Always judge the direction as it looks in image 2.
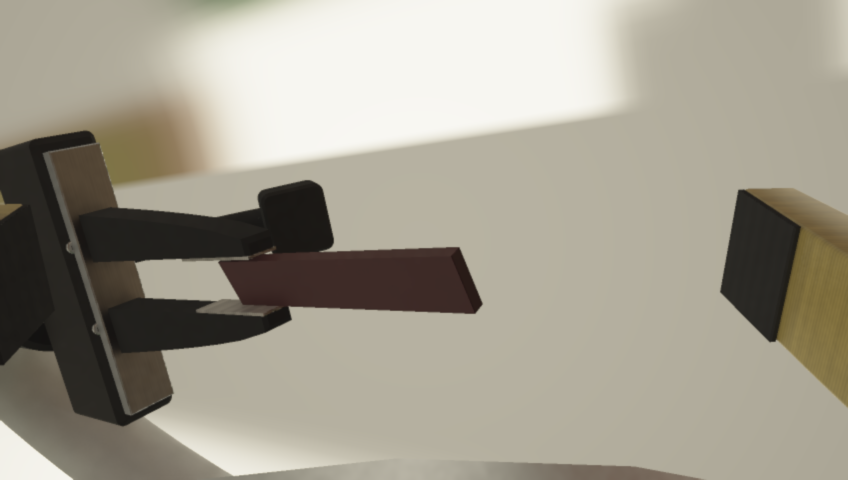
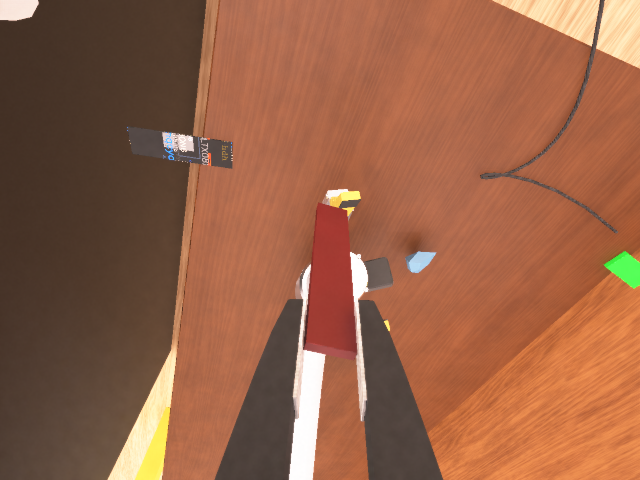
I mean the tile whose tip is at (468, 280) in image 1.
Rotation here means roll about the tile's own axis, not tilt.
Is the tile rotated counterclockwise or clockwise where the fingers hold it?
Clockwise
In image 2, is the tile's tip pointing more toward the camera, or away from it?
Away
